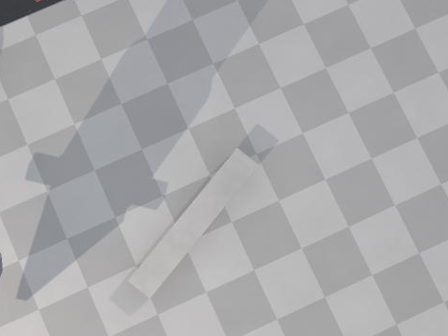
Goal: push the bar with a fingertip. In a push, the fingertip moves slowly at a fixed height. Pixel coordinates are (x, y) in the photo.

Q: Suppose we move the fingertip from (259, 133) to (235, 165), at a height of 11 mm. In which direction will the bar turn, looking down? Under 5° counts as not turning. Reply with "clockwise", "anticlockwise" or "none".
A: none
